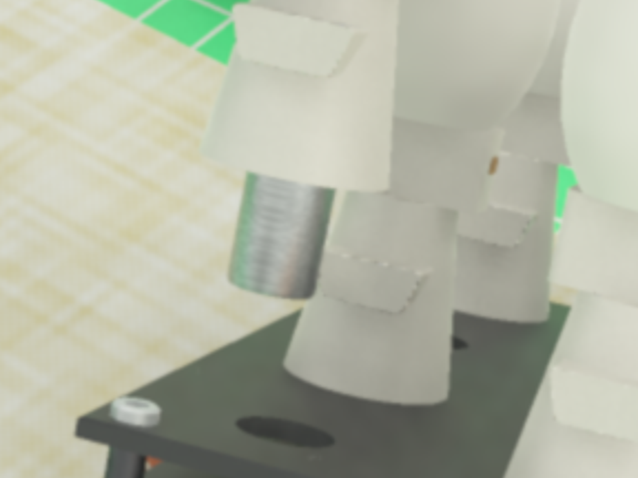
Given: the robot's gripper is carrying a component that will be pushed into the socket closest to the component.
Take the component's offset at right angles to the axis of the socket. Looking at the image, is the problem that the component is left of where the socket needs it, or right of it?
It's left of it.

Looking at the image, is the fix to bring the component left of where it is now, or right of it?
The fix is to bring it right.
